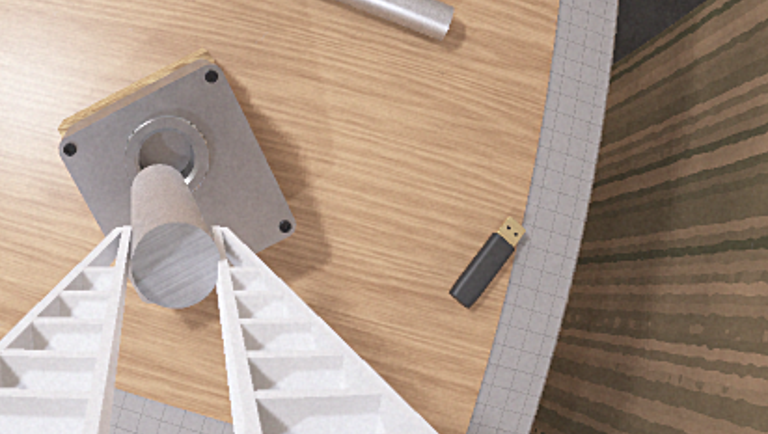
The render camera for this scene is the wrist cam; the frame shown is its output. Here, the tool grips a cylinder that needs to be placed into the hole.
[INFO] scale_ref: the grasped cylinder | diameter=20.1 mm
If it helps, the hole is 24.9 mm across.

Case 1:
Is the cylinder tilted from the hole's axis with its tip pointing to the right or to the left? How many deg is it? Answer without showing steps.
0.1° right
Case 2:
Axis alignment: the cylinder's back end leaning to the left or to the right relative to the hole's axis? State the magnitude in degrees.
0.1° left
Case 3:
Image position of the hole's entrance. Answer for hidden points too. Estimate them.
[167, 159]
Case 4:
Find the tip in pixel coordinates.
[159, 192]
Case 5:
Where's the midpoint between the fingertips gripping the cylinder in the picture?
[171, 235]
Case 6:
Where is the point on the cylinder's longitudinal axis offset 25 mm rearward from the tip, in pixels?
[162, 205]
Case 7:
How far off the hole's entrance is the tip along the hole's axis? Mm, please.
Hard to tell from nearly end-on: roughly 53 to 85 mm. A look from the side would settle it.
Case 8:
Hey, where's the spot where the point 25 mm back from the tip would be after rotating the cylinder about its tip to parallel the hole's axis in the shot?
[162, 210]
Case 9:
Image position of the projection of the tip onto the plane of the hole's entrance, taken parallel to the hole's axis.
[154, 159]
